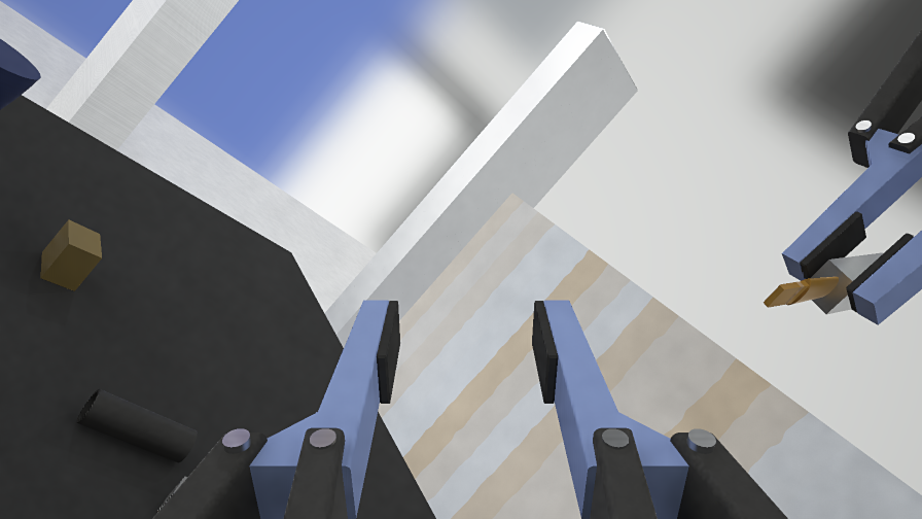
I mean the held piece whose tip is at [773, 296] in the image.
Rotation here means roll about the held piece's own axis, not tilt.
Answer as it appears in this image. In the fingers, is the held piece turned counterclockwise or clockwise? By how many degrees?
17° clockwise
